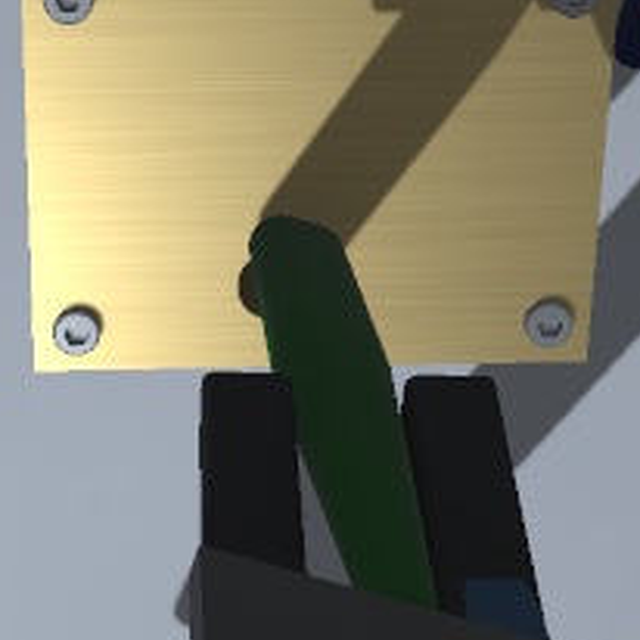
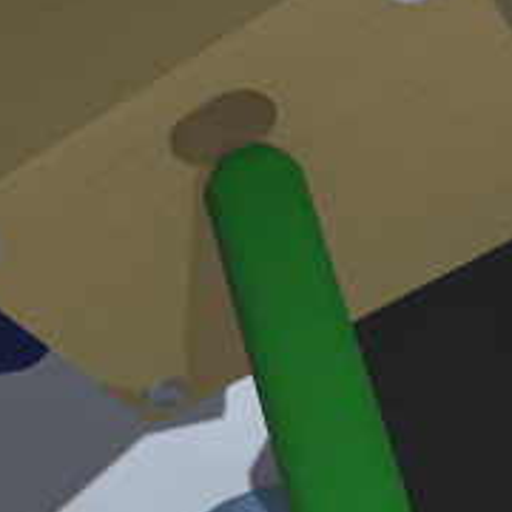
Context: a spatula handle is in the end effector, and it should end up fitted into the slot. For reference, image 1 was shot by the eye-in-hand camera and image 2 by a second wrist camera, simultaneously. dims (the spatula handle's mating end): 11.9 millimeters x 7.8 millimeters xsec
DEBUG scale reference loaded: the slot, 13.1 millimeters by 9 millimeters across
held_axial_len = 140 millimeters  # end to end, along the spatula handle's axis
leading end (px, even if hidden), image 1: (293, 242)
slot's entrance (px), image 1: (289, 285)
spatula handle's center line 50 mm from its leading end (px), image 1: (332, 375)
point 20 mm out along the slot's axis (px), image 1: (307, 341)
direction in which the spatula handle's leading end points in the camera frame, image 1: [0.01, -0.32, 0.95]
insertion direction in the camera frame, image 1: [-0.02, -0.36, 0.93]
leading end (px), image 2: (245, 160)
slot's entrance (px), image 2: (222, 128)
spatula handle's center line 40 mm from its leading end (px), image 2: (328, 438)
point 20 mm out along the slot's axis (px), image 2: (252, 261)
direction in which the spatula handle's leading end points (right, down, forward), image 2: [-0.20, -0.85, 0.48]
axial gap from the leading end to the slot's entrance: 0.3 mm
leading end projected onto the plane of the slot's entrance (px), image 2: (245, 158)
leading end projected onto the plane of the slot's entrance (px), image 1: (293, 241)

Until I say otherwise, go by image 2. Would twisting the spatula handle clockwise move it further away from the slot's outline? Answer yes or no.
Yes

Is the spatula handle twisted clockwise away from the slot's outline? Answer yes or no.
Yes

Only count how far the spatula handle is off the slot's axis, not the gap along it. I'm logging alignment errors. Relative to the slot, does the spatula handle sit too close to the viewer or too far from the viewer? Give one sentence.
It sits too far from the viewer.

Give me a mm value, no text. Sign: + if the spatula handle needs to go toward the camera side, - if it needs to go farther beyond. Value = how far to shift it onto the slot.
5.5

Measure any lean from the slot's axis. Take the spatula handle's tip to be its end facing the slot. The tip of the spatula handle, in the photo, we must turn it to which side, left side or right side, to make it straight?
right

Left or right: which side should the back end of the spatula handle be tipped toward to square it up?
Left

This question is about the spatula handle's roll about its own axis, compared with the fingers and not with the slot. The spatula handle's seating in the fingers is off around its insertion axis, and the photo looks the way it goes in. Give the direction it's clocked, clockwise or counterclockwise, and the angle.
clockwise, 16°

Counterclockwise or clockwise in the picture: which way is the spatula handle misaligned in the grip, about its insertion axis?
clockwise

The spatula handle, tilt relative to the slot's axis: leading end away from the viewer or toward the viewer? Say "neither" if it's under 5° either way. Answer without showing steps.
neither

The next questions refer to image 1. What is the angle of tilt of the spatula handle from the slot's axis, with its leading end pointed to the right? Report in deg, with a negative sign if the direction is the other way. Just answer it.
1

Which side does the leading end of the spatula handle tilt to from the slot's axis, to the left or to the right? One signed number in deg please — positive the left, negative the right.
-1
